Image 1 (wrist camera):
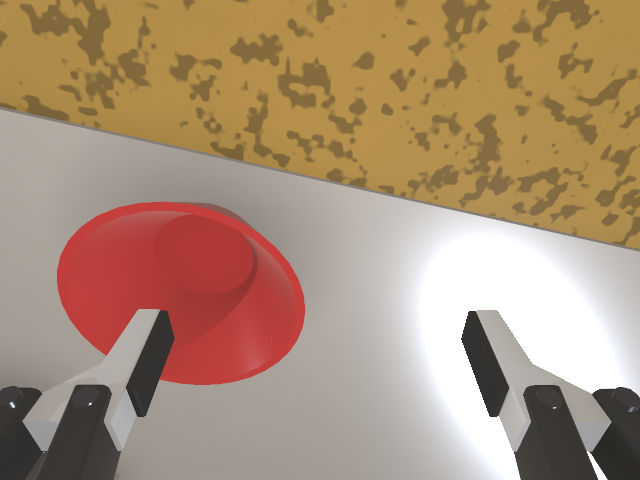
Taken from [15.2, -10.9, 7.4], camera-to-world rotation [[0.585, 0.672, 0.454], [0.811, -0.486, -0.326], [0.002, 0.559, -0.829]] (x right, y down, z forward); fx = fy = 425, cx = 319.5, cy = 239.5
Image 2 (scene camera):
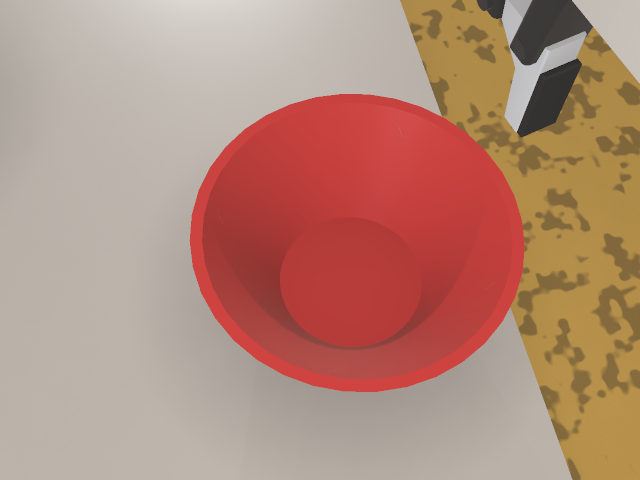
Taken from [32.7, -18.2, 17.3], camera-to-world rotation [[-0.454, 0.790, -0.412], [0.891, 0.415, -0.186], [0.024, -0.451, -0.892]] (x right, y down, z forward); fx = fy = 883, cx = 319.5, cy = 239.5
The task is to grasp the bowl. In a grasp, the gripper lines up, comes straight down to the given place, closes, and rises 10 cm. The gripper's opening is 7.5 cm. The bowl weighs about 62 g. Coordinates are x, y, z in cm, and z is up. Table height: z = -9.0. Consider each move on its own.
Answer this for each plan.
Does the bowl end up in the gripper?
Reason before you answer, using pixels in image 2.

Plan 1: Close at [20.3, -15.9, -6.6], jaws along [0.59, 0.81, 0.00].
Open fingertips: [493, 206] and [636, 418]
Their height above the table: 2.4 cm
Way in: a finger hits the bowl at [504, 181].
Answer: No.

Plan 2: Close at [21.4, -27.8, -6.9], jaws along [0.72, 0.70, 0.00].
Open fingertips: [167, 85] and [223, 280]
Their height above the table: 2.1 cm
Way in: a finger hits the bowl at [203, 261].
Answer: No.
